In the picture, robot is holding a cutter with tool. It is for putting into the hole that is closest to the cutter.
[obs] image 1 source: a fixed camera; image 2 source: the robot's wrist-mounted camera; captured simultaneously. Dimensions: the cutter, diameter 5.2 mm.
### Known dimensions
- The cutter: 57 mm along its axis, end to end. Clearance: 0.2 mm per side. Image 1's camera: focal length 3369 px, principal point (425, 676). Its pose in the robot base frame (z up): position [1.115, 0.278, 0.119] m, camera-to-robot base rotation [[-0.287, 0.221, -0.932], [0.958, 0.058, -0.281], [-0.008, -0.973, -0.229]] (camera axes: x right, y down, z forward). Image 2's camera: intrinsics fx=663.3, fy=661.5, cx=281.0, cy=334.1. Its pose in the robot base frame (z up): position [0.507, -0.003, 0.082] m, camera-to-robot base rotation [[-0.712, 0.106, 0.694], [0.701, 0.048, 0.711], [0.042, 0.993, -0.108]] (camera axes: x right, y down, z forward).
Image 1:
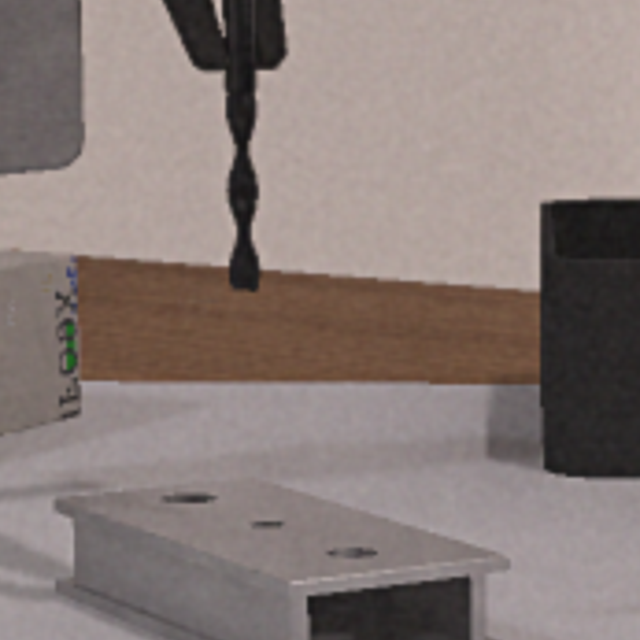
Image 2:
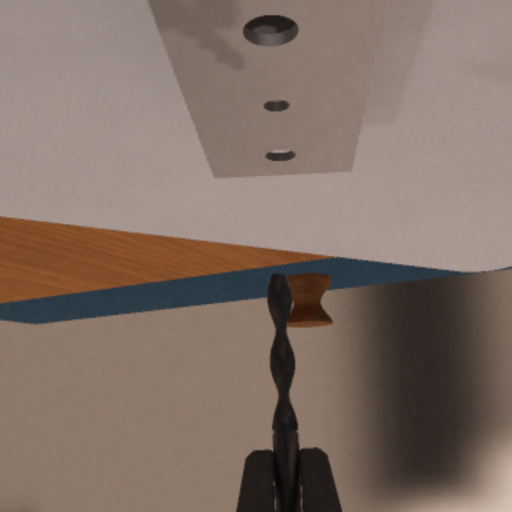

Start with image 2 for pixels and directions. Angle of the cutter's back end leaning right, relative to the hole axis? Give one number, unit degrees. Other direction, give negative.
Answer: 0.0
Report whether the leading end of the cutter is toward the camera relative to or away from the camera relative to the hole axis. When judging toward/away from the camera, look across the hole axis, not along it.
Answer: Toward
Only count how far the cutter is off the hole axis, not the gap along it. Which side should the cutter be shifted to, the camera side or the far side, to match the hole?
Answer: The far side, 4.4 mm.
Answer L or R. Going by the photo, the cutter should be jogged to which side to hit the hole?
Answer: R
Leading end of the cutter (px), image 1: (244, 290)
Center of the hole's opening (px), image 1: (267, 524)
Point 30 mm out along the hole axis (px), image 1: (263, 342)
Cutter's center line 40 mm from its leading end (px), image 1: (239, 39)
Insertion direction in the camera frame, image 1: [0.01, 0.97, 0.23]
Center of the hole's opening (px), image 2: (276, 105)
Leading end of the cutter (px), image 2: (278, 275)
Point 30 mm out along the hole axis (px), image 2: (282, 241)
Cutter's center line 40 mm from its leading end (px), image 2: (287, 474)
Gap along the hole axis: 38.1 mm
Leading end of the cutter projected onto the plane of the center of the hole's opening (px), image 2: (271, 96)
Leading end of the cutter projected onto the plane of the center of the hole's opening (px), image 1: (249, 521)
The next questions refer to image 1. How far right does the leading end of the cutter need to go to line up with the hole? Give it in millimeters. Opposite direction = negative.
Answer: 2.9
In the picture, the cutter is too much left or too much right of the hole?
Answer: Too much left
